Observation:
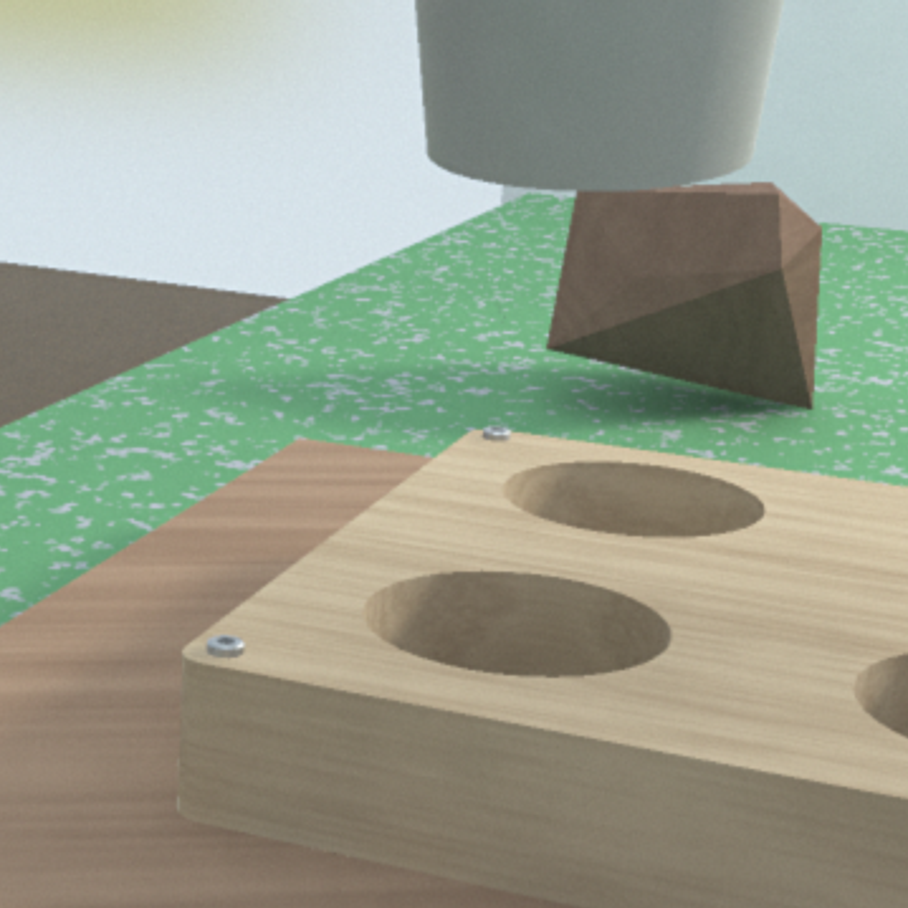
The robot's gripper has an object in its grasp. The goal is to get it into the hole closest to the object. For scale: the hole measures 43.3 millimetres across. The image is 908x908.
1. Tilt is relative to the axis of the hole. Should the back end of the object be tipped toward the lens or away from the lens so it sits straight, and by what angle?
Away from the lens, 5.5°
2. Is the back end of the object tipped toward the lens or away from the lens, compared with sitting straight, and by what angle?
Toward the lens, 5.5°
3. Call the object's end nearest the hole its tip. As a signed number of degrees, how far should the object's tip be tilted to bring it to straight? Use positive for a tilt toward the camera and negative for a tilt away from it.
+5.5°
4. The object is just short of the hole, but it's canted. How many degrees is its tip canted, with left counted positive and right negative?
-2.6°
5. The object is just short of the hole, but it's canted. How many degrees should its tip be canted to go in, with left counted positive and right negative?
+2.6°
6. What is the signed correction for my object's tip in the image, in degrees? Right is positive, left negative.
-2.6°
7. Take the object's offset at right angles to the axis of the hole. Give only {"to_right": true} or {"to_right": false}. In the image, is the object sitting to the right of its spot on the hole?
{"to_right": true}
